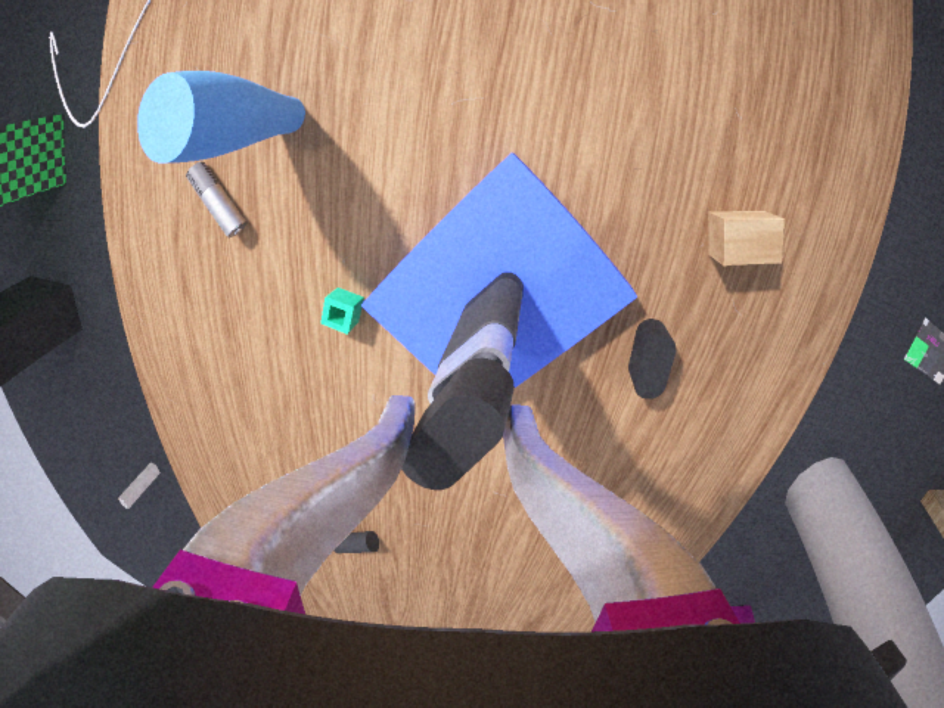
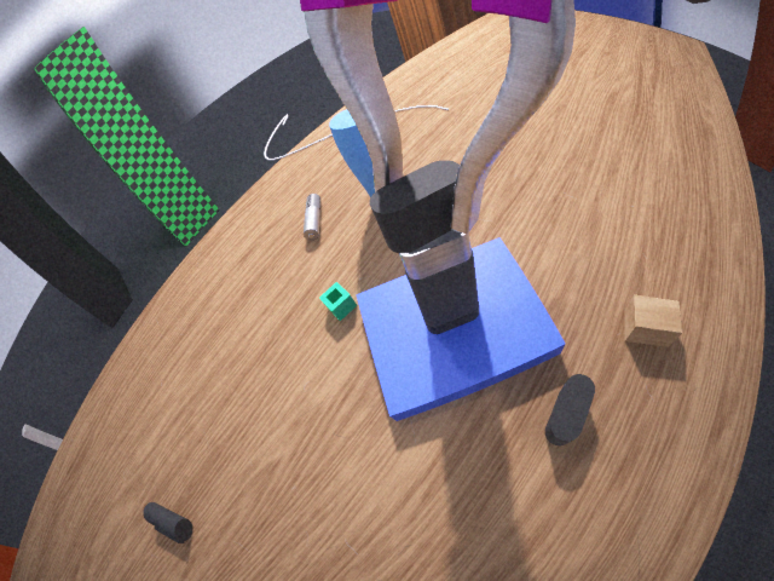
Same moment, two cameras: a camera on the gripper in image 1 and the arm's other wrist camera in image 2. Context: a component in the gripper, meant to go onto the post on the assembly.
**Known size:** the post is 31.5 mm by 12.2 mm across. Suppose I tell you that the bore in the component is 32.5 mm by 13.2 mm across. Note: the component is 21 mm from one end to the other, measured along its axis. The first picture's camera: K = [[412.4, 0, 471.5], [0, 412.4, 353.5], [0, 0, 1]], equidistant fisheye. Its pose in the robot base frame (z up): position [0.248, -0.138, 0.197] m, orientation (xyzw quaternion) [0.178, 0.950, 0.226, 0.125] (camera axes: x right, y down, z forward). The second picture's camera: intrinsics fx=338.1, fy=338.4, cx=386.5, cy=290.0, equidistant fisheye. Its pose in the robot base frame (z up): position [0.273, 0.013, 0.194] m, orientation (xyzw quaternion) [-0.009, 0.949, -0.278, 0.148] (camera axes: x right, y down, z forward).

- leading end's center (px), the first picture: [465, 405]
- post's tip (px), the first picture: [466, 382]
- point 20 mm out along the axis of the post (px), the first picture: [454, 421]
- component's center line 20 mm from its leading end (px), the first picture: [448, 446]
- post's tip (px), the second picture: [432, 236]
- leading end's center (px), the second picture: [428, 225]
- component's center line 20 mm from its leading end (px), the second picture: [416, 185]
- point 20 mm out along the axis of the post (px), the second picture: [423, 201]
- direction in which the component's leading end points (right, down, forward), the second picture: [0.29, 0.58, 0.76]
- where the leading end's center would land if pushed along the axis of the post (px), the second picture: [432, 240]
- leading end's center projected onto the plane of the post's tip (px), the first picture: [470, 388]
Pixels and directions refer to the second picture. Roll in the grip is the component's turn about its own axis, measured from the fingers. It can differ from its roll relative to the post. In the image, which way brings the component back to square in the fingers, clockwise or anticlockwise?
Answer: anticlockwise
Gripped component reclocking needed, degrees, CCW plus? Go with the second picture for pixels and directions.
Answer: +30°
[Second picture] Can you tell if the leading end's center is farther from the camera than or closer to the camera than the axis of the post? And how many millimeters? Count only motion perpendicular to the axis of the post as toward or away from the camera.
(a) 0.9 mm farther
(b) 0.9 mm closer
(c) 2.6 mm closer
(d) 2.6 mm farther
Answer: c
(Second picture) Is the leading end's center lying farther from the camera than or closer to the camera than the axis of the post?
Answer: closer
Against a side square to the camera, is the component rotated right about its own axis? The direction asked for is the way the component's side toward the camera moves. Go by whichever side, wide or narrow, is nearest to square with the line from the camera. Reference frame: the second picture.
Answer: yes
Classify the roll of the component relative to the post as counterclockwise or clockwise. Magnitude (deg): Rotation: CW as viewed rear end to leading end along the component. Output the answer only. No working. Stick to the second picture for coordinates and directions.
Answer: counterclockwise, 10 degrees
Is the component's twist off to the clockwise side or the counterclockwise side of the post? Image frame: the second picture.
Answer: counterclockwise
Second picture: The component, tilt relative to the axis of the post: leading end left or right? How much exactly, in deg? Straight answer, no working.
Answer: right, 1 degree
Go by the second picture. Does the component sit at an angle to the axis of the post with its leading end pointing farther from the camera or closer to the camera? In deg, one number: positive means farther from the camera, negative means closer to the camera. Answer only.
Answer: -4
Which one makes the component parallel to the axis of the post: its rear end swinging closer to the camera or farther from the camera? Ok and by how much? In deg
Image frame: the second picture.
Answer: closer, 4 degrees
